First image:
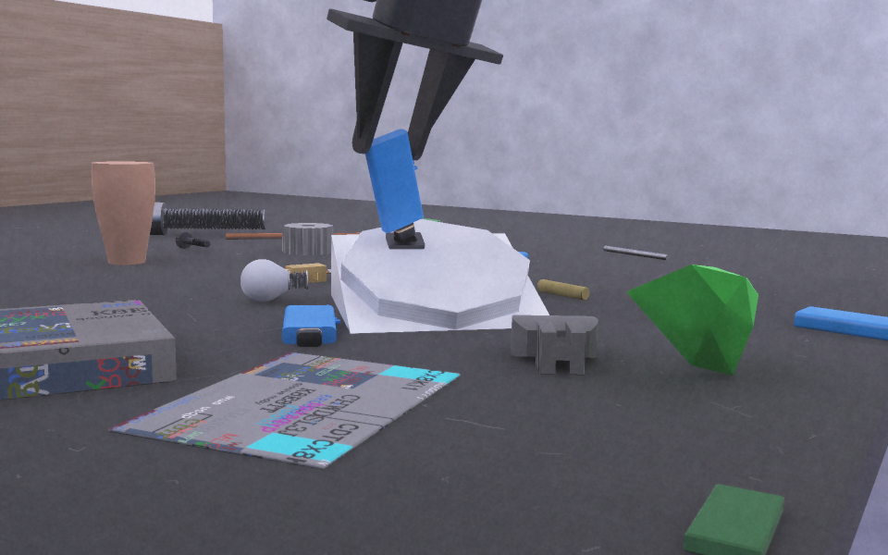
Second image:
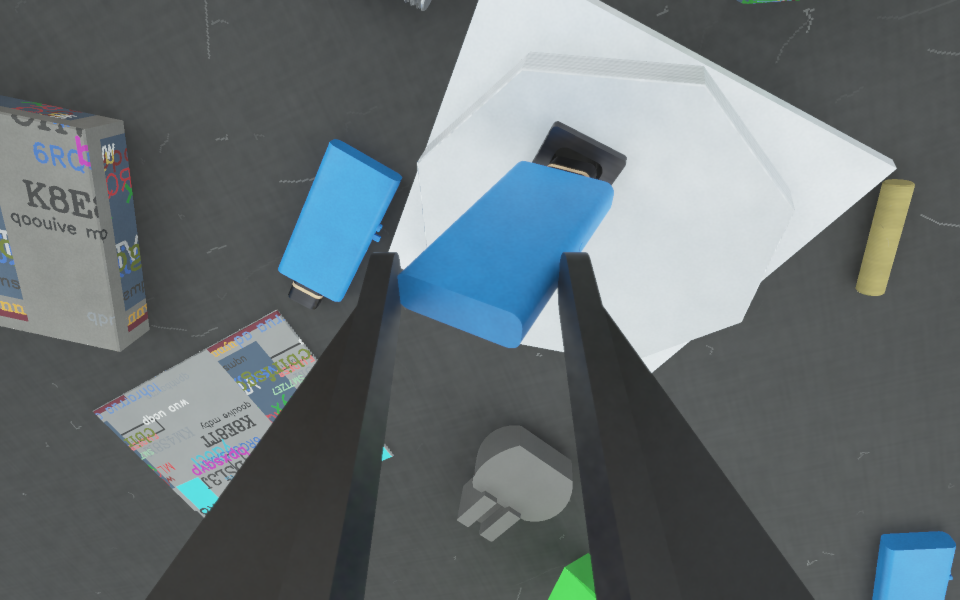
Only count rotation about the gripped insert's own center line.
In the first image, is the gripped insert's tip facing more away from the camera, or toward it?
away
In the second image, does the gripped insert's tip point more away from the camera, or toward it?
away
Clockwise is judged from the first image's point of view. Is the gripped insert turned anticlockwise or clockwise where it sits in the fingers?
clockwise
